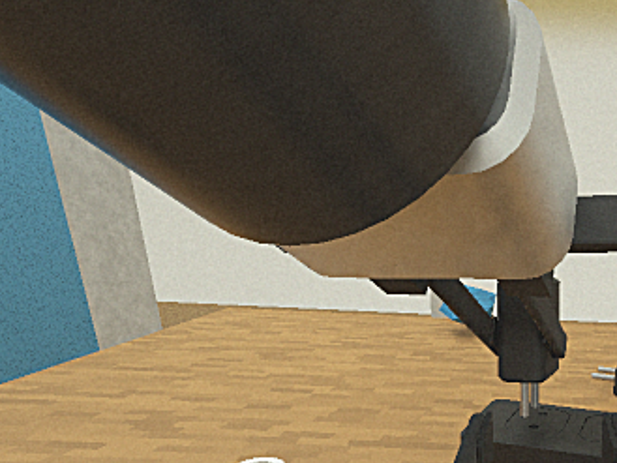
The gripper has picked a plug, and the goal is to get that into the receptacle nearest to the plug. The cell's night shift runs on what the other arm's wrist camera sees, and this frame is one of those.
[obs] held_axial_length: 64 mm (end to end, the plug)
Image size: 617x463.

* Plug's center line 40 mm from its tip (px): (530, 330)
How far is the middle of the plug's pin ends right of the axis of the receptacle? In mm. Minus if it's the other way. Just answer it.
-4
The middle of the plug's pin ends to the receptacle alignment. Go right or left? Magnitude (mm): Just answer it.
Right, 4 mm
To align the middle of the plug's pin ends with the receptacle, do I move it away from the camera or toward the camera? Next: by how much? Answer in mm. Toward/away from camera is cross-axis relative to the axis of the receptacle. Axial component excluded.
Hard to tell from this view: probably between 8 mm toward and 3 mm away. I'd look again from closer, or from another side.
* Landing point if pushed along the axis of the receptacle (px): (529, 419)
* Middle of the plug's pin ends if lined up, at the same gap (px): (538, 412)
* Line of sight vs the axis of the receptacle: 69°
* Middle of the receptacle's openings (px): (538, 420)
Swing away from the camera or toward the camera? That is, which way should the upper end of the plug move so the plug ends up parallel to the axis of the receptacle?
Toward
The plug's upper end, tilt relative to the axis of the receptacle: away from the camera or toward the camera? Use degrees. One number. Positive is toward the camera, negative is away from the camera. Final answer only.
-6
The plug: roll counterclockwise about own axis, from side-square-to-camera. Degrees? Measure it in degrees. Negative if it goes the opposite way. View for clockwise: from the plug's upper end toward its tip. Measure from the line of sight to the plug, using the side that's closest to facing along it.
-15
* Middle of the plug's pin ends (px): (530, 411)
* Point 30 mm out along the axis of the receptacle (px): (541, 361)
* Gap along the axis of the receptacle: 4 mm
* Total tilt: 6°
